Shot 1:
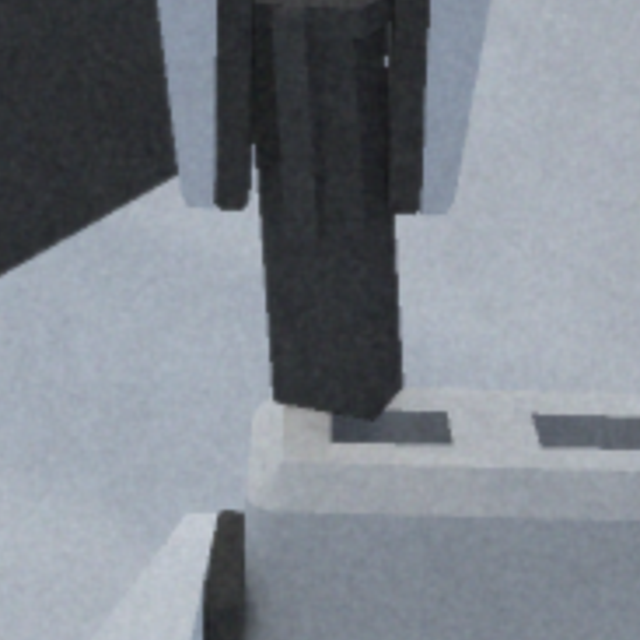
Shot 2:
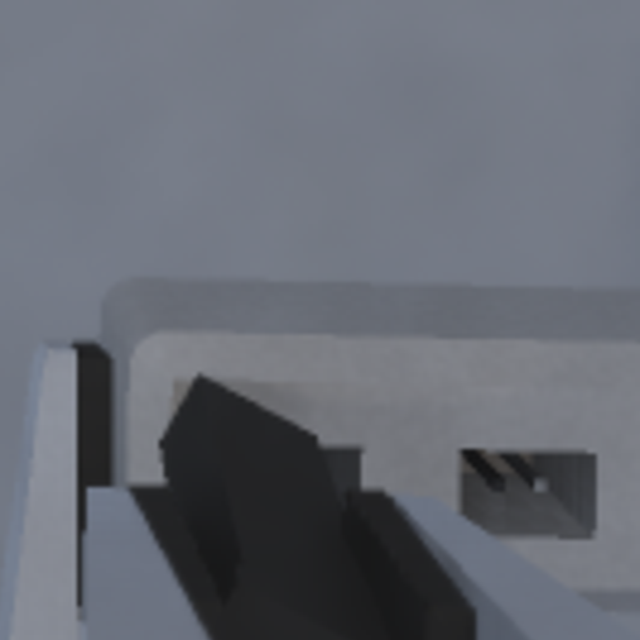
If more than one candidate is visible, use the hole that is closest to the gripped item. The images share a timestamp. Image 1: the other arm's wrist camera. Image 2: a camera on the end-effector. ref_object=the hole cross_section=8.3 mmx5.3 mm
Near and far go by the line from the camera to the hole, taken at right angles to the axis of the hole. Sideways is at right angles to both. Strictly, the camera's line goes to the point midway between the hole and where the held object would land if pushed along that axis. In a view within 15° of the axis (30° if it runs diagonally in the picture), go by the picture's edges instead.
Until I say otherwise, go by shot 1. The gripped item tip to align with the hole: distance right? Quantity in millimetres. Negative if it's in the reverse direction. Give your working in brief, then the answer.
Tip at [338, 397], hole at [390, 426]
Gap along the axis ≈ 0.6 mm
Pushed straight in, it lands at [338, 405]
Its miss has a component of 52.5 px left
Scale that way ≈ 14.17 px/mm
Offset = 52.5 / 14.17 = 3.7 mm
Answer: 3.7
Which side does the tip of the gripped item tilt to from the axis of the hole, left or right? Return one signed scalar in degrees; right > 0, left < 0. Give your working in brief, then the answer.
Tip at [338, 397]
20 mm back along its center line: [322, 131]
If it were straight, that would be at [347, 124]
The difference has a component of 24.3 px left
At about 14.43 px/mm, that's 24.3 / 14.43 = 1.7 mm
Its tail end leans asin(1.7 / 20) = 5° that way, so its tip points right
Answer: 5
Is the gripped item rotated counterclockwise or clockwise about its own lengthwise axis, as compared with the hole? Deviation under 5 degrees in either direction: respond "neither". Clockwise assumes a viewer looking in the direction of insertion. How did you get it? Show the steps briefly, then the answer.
Across its tip, its midline runs from [289, 388] to [390, 407]
Matched to the hole, that would run from [283, 401] to [394, 394]
So it's rolled about 26° clockwise
Answer: clockwise
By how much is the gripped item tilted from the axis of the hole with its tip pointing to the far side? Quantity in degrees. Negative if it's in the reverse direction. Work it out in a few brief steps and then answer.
If it were straight, the gripped item would be seen about 66° from end-on
It's seen about 62° from end-on
Its tail end leans 66 - 62 = 4° to the near side, so its tip points to the far side
Answer: 4
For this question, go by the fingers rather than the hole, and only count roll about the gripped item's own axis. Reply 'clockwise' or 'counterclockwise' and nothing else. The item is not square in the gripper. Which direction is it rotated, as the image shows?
clockwise
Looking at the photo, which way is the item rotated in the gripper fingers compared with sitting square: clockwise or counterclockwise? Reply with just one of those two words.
clockwise
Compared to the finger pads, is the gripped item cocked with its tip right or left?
right
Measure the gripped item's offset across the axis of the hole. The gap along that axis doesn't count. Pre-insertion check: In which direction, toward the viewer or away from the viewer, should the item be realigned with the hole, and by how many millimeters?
Toward the viewer, 3.1 mm
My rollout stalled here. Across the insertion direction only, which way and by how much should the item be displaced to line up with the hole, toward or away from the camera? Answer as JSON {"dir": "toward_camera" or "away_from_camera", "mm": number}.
{"dir": "toward_camera", "mm": 3.1}
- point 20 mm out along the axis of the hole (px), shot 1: [400, 146]
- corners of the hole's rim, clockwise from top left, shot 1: [330, 408], [447, 411], [453, 445], [330, 442]
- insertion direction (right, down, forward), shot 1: [-0.03, 0.99, 0.15]
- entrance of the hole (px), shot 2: [292, 488]
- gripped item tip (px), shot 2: [237, 437]
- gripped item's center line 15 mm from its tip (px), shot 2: [265, 544]
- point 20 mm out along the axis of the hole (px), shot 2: [376, 619]
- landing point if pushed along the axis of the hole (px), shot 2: [235, 434]
